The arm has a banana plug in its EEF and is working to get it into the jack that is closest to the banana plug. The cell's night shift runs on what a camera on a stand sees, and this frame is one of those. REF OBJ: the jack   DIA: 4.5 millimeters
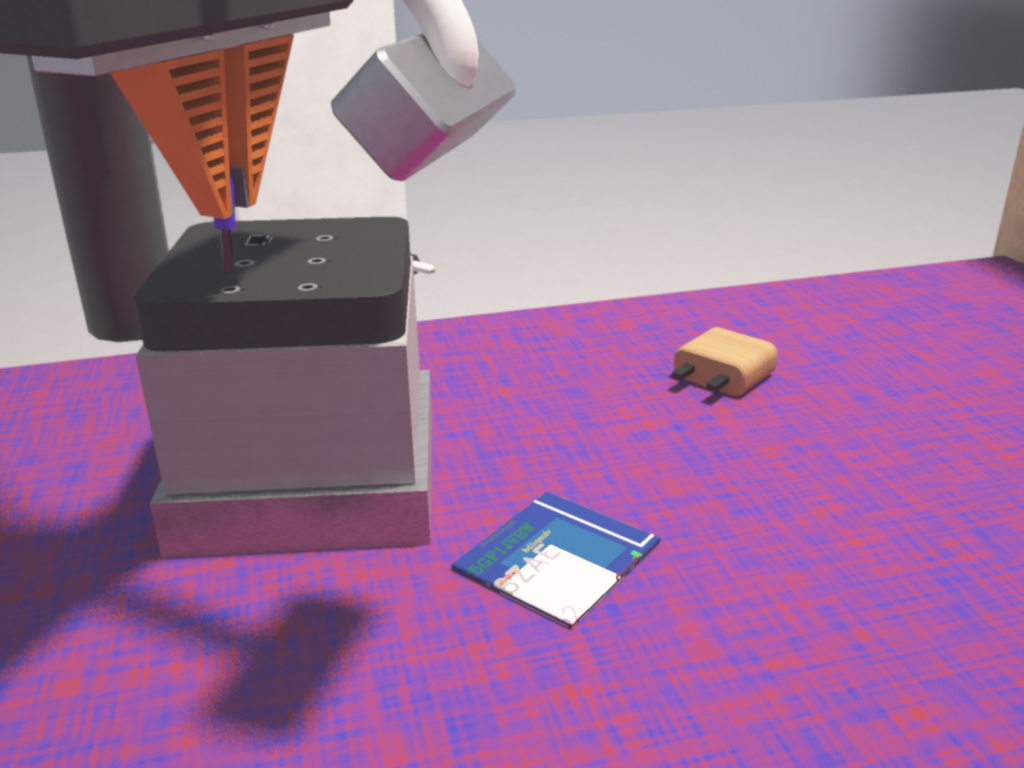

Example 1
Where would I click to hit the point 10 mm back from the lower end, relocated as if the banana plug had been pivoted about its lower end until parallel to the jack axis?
(224, 246)
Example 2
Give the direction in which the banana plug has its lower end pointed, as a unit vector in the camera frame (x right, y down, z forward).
[-0.06, 0.89, 0.44]
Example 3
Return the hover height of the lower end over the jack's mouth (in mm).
7.5
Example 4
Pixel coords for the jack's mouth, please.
(230, 289)
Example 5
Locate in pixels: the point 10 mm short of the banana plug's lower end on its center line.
(226, 246)
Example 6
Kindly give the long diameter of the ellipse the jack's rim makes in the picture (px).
12
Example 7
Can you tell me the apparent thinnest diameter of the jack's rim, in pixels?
4
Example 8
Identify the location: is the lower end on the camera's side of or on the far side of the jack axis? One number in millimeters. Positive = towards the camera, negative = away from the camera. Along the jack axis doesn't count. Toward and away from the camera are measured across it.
0.6
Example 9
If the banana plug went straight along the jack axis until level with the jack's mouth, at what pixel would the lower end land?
(231, 290)
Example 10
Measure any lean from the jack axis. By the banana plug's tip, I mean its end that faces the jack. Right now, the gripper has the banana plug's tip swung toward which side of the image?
Left
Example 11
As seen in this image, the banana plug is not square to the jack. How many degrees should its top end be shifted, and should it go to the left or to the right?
4 degrees, to the left
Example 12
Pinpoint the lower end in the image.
(228, 271)
